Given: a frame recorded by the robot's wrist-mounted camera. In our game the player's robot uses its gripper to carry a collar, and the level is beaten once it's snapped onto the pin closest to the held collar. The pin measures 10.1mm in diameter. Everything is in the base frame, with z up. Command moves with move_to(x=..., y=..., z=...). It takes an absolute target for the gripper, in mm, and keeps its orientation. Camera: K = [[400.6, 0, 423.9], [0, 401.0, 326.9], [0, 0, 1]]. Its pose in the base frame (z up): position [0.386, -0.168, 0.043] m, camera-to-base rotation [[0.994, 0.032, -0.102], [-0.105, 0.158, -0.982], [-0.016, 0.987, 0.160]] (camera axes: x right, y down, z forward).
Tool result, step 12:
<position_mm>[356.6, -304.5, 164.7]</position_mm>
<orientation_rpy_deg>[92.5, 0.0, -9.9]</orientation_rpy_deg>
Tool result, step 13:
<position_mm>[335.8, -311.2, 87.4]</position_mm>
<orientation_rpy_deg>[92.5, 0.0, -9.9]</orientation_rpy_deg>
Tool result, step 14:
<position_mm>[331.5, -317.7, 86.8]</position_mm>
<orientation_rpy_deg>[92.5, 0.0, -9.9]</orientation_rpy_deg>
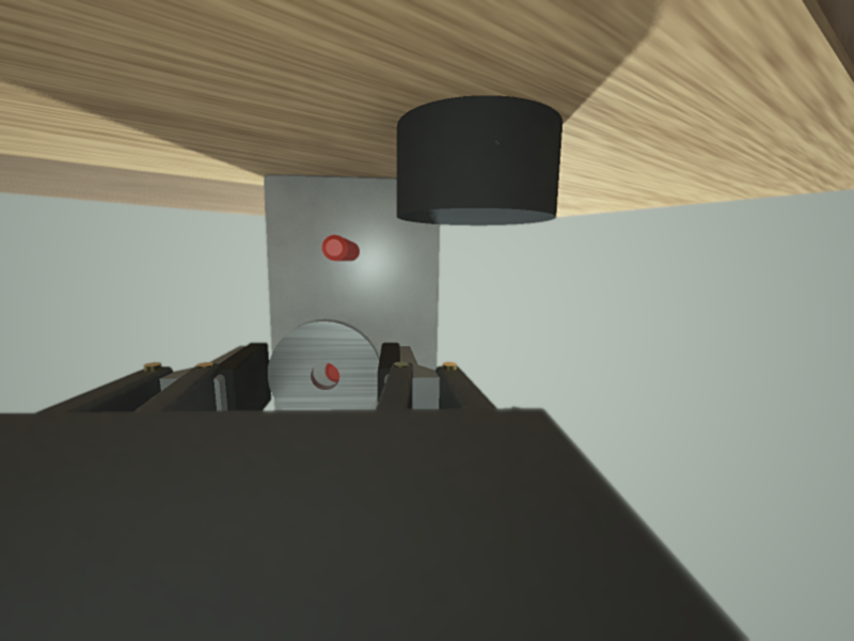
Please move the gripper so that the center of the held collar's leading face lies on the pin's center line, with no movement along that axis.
move_to(x=335.0, y=-318.3, z=87.0)
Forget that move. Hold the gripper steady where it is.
move_to(x=331.5, y=-317.7, z=86.8)
